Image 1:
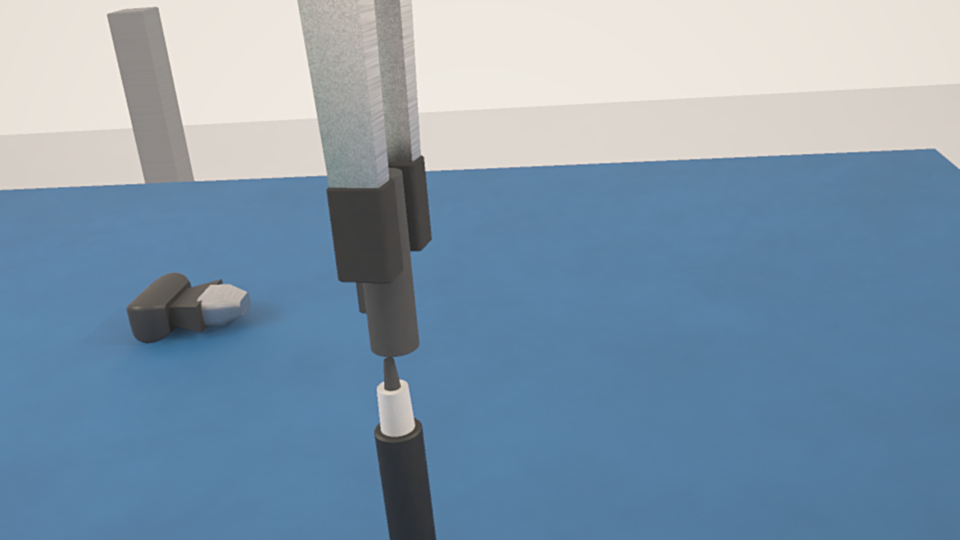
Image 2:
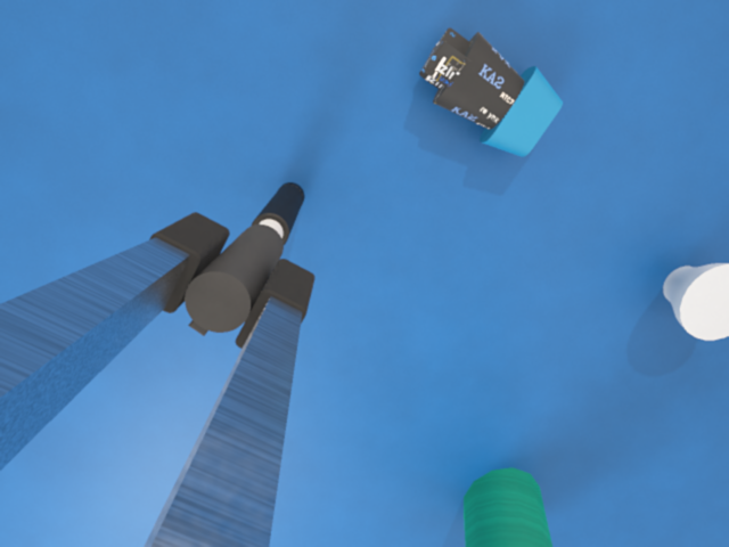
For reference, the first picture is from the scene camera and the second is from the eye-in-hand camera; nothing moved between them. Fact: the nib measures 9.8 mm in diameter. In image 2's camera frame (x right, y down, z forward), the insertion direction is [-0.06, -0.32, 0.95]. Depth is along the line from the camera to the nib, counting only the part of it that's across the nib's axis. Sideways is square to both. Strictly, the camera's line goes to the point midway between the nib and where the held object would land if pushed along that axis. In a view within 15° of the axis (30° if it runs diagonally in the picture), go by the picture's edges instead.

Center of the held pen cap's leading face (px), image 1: [395, 346]
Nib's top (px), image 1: [388, 359]
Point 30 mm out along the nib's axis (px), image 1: [375, 260]
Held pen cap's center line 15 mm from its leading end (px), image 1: [389, 297]
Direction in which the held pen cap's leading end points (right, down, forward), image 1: [0.07, 0.94, 0.35]
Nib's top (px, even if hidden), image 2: [259, 248]
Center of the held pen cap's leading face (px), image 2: [261, 245]
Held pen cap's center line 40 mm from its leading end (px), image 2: [229, 287]
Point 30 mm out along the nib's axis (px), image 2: [241, 279]
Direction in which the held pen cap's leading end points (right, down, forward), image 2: [-0.03, -0.30, 0.95]
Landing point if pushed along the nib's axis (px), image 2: [263, 242]
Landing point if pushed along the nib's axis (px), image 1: [397, 359]

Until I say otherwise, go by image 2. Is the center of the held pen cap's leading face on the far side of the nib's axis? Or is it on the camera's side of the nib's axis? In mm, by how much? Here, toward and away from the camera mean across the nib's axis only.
Camera's side, 2 mm

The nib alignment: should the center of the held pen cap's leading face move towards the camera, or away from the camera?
Away

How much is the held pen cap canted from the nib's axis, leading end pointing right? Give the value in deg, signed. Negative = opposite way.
+2.0

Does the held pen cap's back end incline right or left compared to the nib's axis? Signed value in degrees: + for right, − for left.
-2.0
